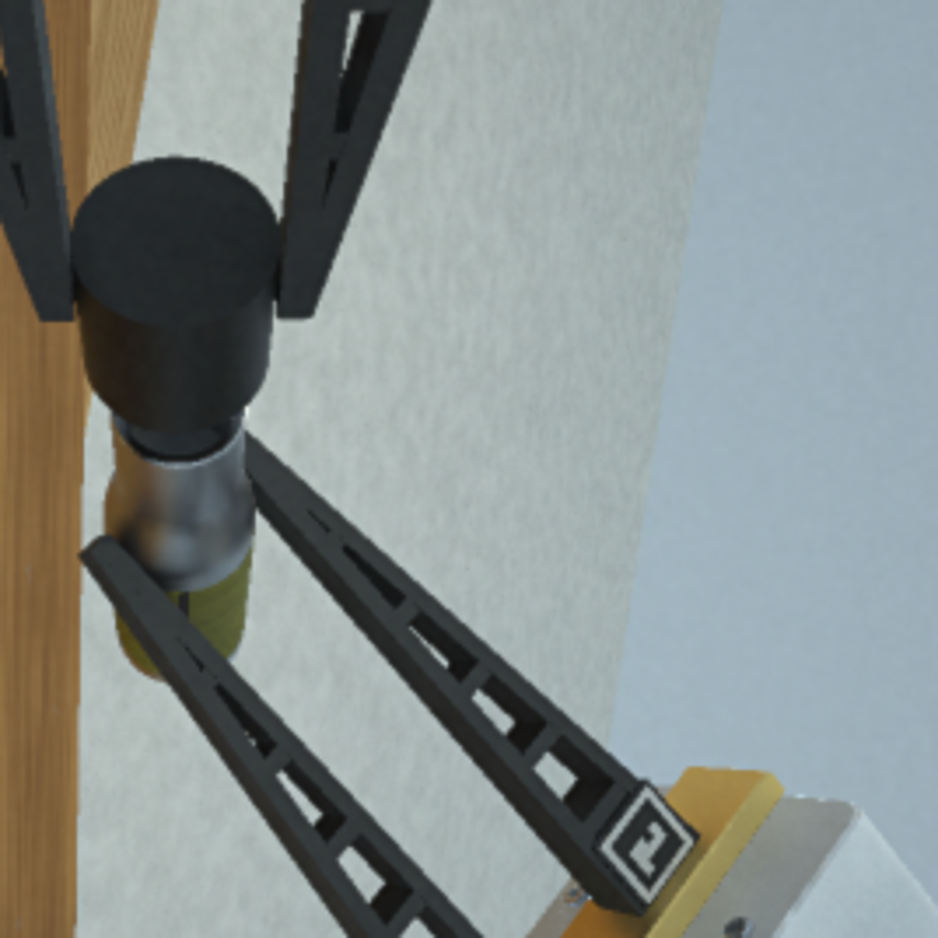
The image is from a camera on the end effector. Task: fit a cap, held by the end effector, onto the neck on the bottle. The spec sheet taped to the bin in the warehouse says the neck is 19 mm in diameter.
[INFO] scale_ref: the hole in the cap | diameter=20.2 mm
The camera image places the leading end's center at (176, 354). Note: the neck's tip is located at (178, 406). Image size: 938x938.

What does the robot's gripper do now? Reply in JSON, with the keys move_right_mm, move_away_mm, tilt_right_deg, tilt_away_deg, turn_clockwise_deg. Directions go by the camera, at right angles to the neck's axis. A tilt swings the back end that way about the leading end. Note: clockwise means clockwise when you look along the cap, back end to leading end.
{"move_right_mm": 0.2, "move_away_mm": 0.0, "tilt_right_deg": 0, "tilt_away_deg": 0, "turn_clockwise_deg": 0}
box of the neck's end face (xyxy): [109, 348, 247, 466]
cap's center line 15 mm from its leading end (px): (175, 278)
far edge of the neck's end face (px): (177, 348)
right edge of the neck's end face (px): (247, 405)
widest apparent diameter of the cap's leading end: 186 px
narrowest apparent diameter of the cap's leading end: 155 px
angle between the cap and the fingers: 0 deg
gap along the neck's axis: 11.8 mm
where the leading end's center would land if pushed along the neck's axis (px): (177, 406)
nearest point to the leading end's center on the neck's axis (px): (177, 354)
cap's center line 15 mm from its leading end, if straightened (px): (175, 278)
